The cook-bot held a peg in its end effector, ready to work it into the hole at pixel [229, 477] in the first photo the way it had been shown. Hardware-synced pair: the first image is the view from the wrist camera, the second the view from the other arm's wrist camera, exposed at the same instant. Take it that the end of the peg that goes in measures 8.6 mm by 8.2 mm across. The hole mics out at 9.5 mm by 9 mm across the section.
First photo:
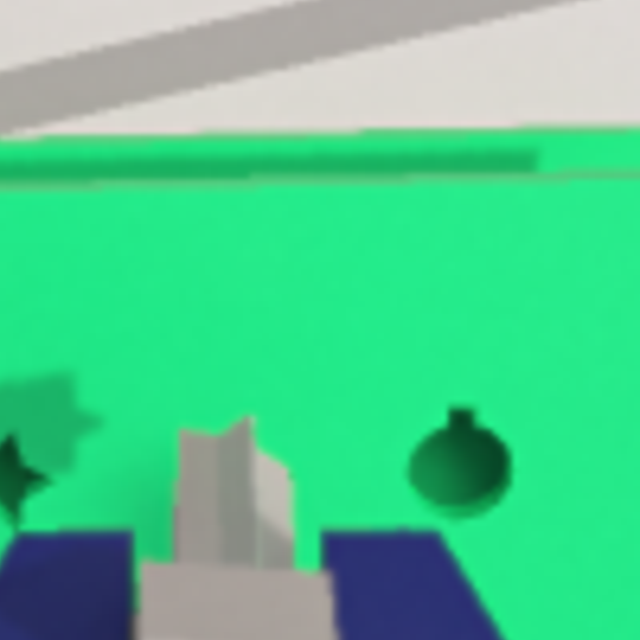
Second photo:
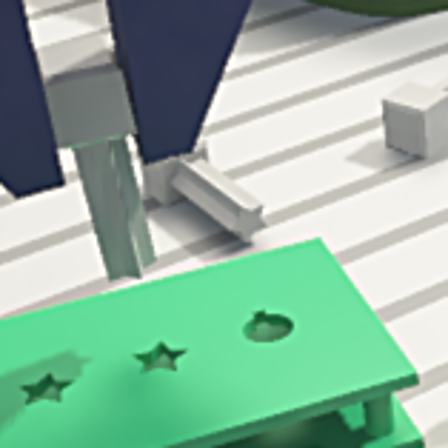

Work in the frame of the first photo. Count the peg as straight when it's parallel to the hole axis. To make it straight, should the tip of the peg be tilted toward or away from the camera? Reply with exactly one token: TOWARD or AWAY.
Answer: AWAY

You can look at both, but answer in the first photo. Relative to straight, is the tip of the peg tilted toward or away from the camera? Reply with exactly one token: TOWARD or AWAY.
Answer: TOWARD

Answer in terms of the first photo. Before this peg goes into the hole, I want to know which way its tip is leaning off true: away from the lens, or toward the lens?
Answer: Toward the lens

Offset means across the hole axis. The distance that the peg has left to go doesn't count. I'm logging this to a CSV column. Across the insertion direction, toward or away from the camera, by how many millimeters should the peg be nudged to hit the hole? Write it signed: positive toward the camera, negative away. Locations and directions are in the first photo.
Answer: -7.0

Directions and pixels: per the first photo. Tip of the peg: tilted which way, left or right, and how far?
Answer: 2° to the right

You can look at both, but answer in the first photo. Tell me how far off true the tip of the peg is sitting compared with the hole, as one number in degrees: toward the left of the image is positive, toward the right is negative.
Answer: -2°
